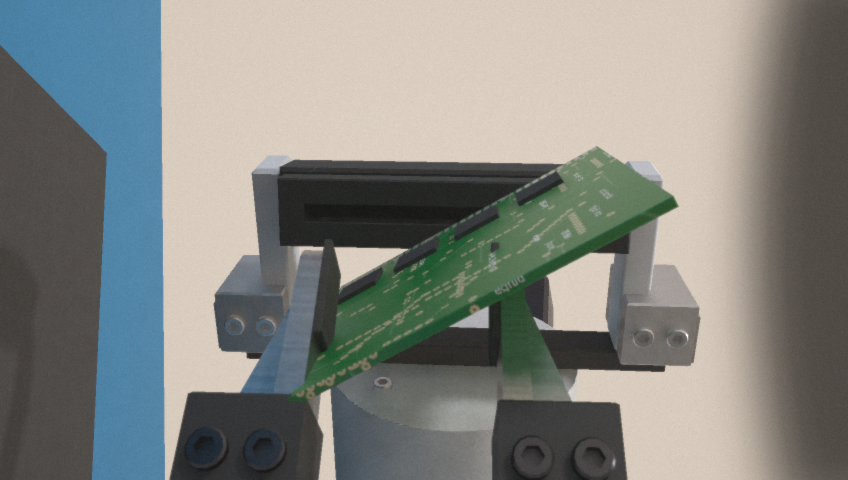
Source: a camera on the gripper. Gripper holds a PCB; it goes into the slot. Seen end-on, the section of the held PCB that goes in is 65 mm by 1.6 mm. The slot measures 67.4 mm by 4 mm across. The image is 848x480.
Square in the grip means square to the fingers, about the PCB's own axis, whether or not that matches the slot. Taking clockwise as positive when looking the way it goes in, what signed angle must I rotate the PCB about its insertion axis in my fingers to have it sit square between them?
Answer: 30°
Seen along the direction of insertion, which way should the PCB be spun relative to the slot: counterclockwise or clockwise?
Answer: It should be spun clockwise.
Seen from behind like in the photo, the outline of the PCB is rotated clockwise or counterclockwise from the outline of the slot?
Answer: counterclockwise
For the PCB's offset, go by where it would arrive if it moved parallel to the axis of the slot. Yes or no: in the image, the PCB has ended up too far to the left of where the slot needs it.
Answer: No
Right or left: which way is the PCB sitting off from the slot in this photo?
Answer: right
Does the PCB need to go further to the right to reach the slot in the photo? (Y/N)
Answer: N
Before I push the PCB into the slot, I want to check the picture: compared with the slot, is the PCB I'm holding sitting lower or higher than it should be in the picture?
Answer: lower
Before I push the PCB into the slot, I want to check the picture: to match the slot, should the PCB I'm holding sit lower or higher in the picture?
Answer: higher
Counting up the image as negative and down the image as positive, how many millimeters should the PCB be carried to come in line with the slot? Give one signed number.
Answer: -1.0 mm
